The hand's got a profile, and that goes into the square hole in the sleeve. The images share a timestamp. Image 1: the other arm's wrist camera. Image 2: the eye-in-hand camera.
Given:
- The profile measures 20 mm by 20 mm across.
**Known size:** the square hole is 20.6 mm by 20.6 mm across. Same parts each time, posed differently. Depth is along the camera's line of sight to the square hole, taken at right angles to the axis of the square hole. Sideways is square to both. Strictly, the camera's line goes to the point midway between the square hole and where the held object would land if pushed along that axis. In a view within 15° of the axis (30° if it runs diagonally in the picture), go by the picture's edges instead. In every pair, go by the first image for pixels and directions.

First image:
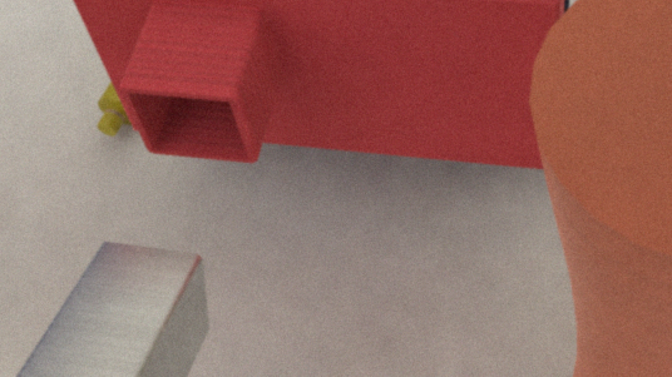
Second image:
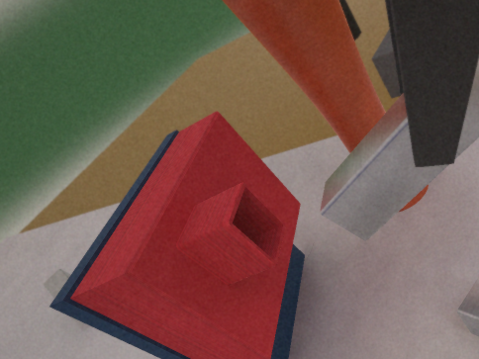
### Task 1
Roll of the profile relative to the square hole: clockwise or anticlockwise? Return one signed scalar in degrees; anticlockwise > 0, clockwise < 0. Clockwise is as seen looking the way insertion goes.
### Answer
-2
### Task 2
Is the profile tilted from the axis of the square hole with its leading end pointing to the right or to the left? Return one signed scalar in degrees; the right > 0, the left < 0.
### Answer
8
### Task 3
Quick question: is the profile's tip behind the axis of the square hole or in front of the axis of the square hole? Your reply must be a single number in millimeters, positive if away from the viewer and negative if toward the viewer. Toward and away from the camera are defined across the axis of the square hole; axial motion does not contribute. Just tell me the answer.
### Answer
9
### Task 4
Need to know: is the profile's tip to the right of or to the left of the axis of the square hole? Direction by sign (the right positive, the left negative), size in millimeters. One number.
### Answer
4

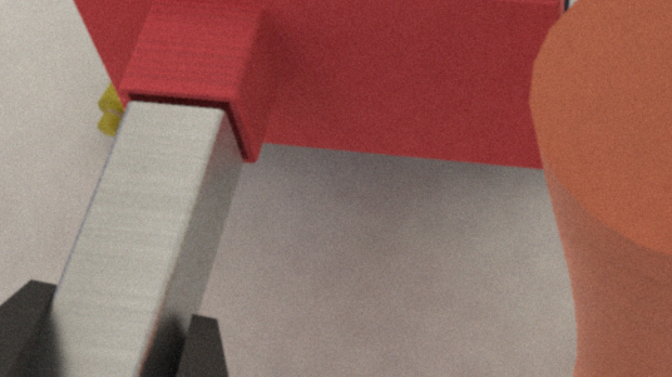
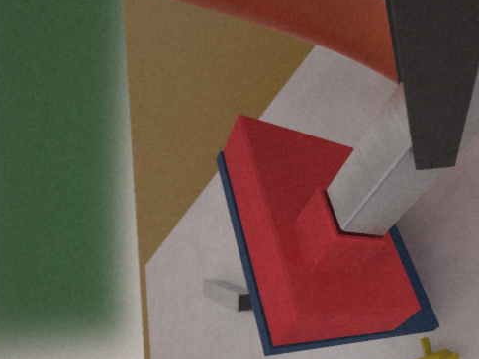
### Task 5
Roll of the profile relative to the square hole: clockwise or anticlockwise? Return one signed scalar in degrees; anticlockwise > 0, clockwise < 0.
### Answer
0
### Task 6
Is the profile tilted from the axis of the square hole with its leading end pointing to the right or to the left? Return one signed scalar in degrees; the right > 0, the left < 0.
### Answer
0
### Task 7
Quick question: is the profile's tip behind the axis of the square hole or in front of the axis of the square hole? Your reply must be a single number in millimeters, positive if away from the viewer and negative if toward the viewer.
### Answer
0
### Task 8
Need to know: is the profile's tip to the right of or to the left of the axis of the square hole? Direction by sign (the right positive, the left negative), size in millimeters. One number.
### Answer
0

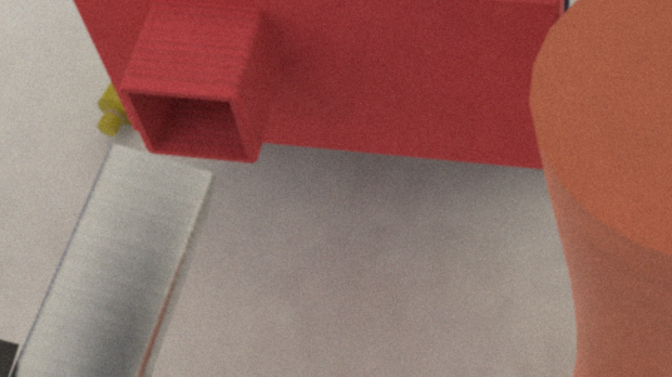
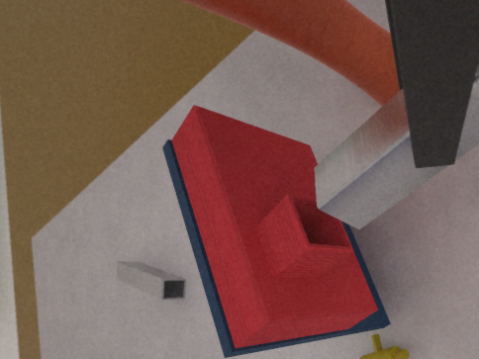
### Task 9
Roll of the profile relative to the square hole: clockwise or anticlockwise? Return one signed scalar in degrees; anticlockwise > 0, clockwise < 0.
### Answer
-18
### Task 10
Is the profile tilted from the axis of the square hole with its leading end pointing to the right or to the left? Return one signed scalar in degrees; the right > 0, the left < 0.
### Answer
2
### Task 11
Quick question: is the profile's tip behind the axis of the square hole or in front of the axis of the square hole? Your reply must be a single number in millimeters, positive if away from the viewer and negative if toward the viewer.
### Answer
-4
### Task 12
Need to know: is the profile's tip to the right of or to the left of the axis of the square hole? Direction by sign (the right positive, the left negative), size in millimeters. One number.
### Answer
-2

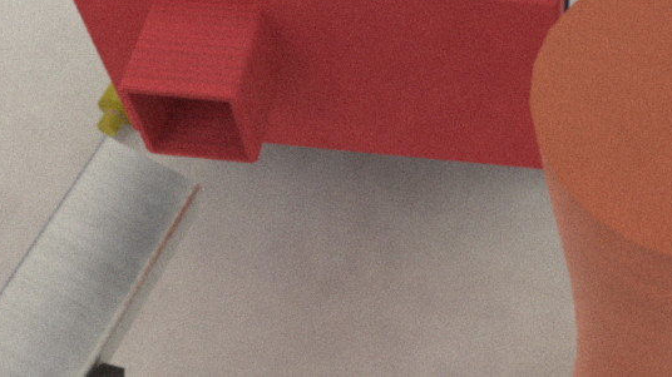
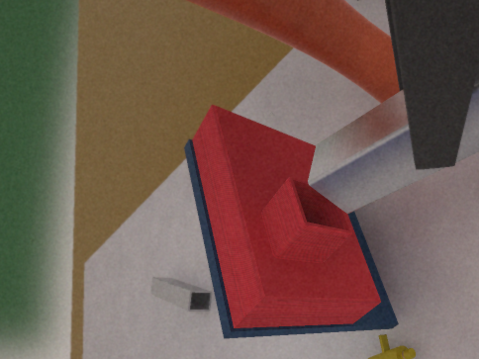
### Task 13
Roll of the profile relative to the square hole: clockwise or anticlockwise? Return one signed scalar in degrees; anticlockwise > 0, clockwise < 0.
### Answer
-19
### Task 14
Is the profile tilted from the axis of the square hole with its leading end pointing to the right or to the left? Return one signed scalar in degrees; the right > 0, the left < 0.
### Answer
13
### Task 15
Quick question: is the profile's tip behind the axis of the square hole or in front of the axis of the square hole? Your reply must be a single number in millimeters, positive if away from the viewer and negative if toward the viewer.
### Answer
-5
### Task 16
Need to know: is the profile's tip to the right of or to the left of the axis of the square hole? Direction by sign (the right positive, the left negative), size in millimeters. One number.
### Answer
-4

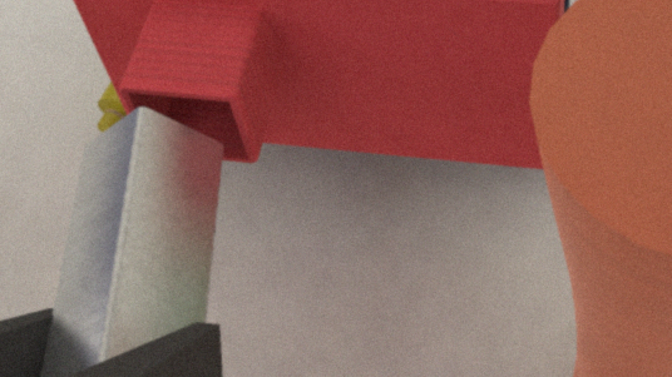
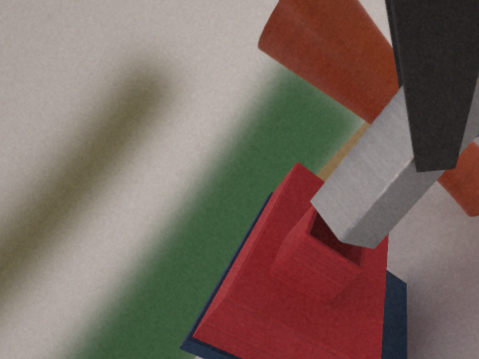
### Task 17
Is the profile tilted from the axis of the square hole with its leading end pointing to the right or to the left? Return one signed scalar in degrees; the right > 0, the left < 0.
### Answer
-10
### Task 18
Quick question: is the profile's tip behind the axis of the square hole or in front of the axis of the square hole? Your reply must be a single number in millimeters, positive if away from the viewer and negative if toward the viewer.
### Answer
0
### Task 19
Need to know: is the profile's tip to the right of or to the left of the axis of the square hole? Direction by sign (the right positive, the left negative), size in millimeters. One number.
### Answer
-5
